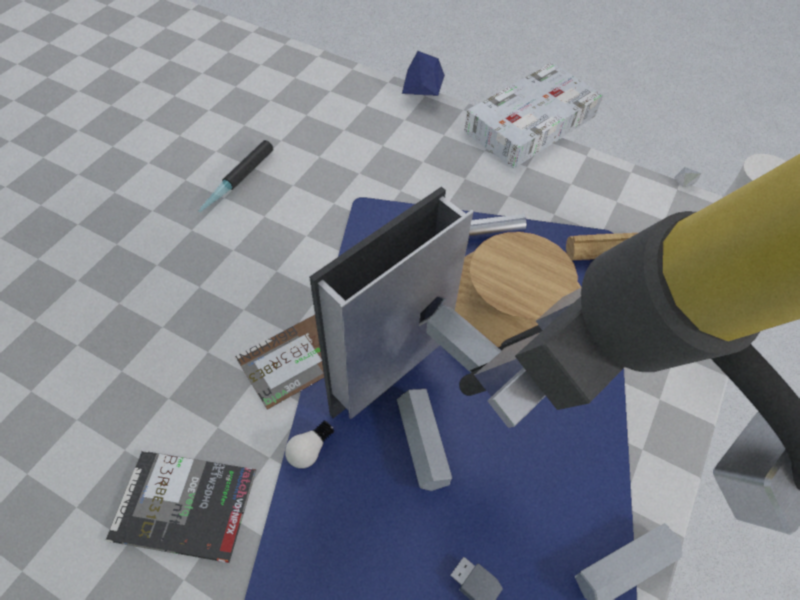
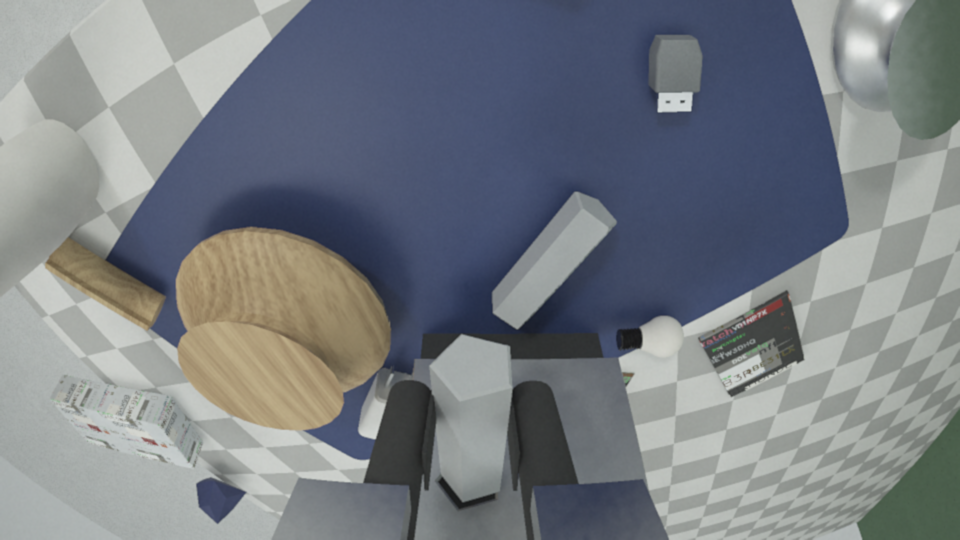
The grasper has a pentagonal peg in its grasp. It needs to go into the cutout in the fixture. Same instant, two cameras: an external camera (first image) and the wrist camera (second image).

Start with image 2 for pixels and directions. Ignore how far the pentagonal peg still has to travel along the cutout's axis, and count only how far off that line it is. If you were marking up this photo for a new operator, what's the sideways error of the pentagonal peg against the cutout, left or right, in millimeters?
Right, 1.4 mm

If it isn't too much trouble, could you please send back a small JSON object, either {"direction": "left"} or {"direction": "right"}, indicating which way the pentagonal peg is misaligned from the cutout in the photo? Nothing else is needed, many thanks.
{"direction": "right"}
